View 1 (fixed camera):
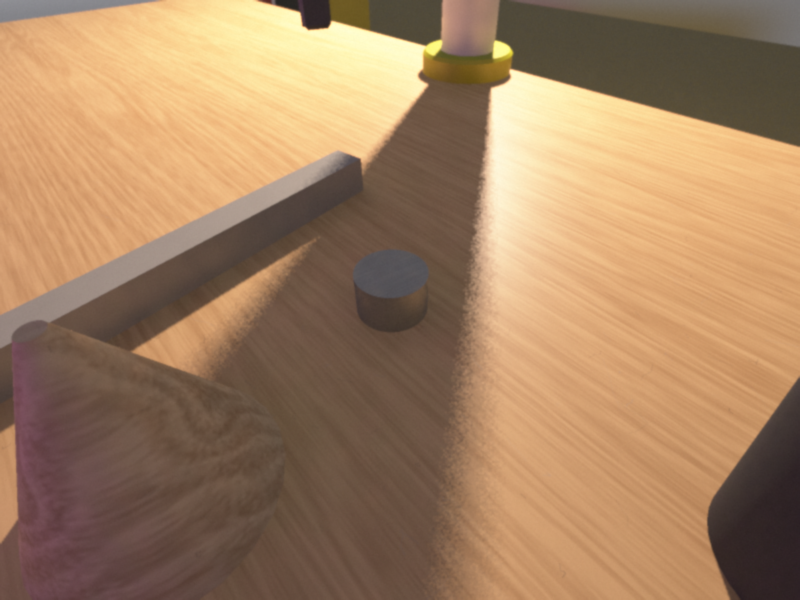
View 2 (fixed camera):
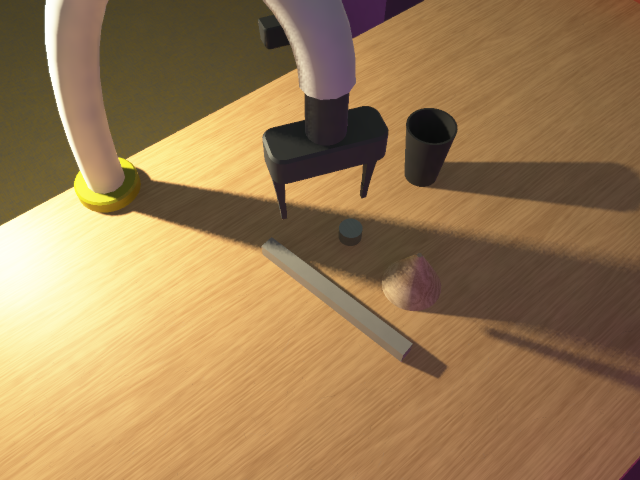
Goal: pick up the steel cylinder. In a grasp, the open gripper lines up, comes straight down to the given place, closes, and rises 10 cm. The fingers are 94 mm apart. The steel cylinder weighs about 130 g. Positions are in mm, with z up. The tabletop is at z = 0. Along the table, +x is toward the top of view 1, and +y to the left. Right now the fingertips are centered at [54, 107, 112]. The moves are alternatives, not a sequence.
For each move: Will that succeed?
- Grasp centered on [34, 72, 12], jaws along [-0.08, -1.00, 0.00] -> No.
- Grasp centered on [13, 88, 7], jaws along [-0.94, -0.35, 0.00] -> No.
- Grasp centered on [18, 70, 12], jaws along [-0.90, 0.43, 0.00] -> Yes.
